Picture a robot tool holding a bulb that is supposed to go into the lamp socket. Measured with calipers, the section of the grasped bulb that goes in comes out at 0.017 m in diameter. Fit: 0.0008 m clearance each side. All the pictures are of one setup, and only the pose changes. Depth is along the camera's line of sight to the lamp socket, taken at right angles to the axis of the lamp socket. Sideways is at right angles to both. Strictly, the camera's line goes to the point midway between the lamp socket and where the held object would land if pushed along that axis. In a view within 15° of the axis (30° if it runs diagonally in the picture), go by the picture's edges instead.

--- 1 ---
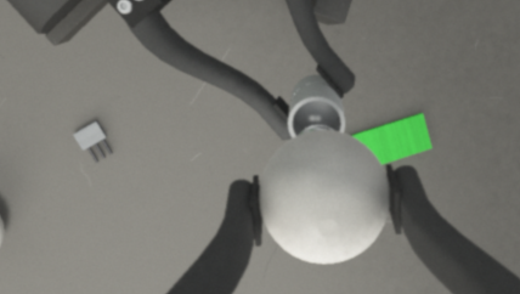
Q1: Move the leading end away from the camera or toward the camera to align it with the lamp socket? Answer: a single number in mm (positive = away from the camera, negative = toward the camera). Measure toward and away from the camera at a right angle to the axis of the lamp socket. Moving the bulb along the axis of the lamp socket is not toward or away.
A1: -4
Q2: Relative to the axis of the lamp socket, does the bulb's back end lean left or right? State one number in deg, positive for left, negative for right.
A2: -2
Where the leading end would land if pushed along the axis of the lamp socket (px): [318, 134]

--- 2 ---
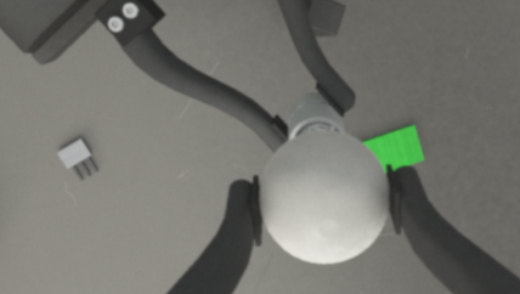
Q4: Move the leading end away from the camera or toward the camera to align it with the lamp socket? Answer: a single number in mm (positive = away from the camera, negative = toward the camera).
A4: +1
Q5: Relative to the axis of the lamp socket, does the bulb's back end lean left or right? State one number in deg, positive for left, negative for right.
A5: 0
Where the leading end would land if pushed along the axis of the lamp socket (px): [318, 143]

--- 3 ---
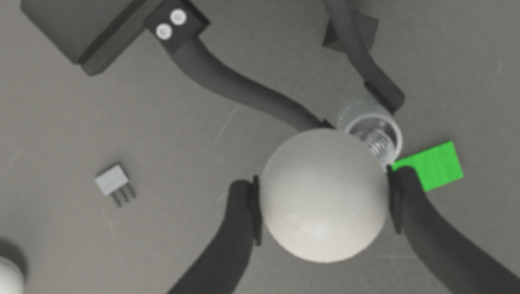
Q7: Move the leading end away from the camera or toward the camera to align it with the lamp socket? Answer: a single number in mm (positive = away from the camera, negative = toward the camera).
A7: -2
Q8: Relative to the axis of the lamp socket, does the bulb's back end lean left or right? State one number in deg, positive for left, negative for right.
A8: +28
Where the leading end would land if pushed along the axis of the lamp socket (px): [372, 146]

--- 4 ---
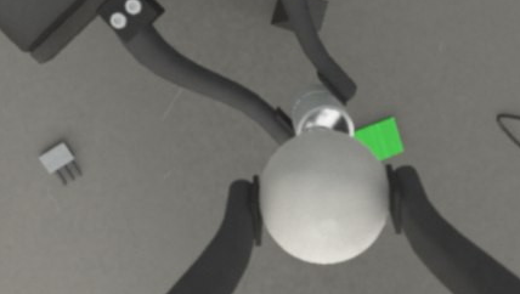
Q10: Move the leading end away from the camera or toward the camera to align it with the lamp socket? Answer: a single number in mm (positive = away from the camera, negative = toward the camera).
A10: 0
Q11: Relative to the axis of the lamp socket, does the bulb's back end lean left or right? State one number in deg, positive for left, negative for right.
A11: +5
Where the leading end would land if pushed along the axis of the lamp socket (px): [315, 137]

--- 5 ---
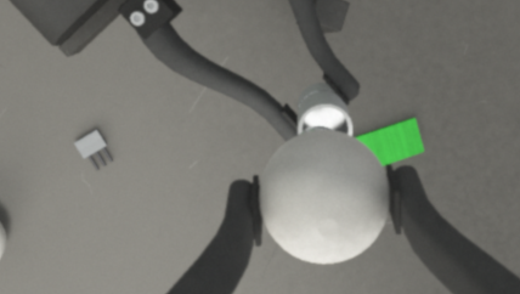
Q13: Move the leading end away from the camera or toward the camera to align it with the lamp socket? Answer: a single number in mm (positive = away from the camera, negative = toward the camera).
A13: +2
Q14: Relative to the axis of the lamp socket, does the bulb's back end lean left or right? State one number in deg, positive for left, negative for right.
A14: 0
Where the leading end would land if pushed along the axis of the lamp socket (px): [316, 126]

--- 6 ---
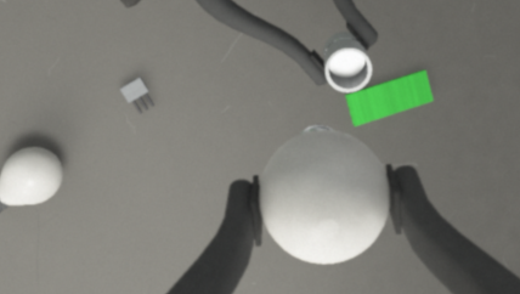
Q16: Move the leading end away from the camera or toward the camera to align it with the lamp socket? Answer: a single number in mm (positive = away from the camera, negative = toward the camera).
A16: -4
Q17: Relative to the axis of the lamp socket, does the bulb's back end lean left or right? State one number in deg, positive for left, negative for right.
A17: -2
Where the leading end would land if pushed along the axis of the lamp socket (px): [314, 83]

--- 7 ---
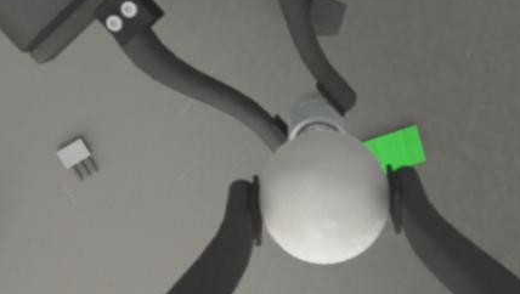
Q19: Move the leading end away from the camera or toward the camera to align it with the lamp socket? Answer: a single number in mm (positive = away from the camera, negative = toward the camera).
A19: 0
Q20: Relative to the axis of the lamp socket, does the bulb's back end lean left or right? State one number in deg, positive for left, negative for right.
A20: 0
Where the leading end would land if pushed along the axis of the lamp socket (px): [318, 145]

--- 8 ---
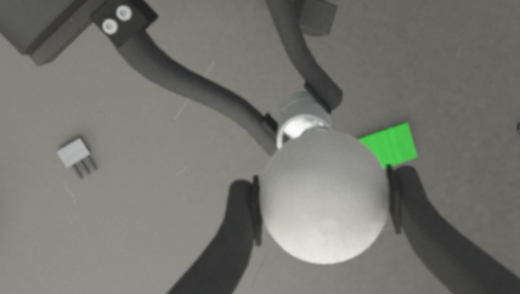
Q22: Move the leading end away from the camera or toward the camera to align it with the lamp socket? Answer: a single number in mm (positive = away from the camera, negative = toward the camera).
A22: +2
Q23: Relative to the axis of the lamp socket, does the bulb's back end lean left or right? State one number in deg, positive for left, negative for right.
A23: 0
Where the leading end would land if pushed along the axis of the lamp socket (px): [317, 135]
